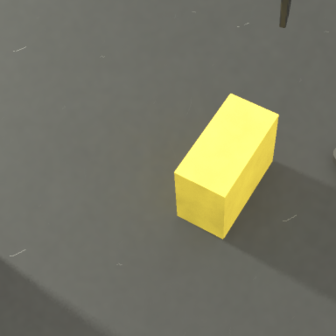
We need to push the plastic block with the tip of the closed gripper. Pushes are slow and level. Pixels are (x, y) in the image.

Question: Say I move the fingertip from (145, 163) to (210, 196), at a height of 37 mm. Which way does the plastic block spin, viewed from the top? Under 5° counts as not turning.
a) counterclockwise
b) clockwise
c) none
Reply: a
